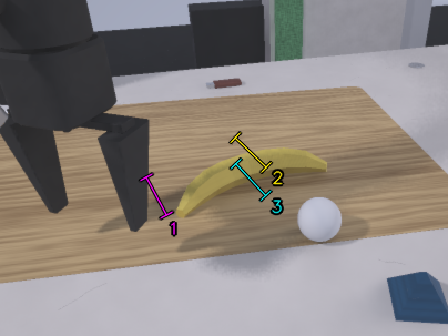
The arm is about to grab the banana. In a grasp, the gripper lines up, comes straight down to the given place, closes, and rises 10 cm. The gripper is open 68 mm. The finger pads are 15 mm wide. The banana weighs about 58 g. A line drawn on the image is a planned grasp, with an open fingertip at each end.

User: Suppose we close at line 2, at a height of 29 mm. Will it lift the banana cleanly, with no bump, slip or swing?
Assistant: No.
